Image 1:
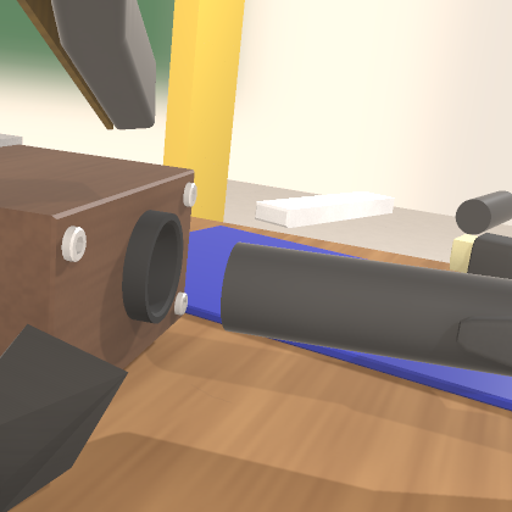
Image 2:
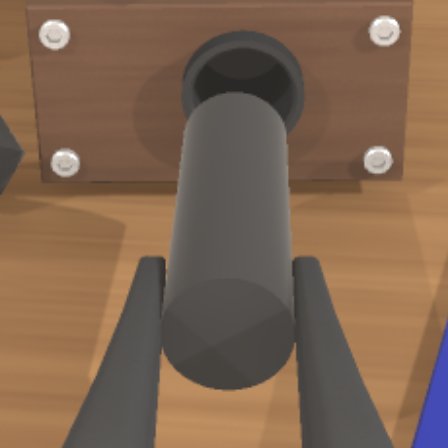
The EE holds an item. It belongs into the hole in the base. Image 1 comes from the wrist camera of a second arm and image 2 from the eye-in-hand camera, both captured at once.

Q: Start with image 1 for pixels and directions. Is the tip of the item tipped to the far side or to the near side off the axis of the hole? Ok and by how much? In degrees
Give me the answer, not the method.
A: far side, 1°
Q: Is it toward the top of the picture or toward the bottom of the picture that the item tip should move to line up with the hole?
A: up
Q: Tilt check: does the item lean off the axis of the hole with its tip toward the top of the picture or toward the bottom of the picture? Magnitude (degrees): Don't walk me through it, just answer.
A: down, 1°
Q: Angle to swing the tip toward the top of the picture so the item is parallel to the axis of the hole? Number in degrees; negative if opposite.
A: 1
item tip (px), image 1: (233, 286)
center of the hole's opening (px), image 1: (165, 268)
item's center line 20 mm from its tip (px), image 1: (326, 300)
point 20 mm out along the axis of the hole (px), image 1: (254, 283)
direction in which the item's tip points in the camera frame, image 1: [-0.97, -0.15, 0.19]
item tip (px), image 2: (235, 139)
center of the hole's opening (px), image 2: (243, 97)
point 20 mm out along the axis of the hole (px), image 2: (243, 145)
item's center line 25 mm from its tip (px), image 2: (232, 204)
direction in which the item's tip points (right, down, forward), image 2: [0.02, -0.45, 0.89]
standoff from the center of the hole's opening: 16 mm
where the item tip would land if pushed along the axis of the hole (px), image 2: (235, 102)
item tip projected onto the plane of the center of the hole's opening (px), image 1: (162, 274)
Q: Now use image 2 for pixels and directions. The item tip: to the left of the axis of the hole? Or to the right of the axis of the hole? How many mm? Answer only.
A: left, 2 mm
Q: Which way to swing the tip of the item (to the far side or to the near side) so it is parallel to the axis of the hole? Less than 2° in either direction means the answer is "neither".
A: neither
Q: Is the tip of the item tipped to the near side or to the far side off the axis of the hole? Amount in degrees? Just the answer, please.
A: far side, 1°
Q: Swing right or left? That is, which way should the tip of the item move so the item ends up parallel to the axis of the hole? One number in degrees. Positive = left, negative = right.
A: 1
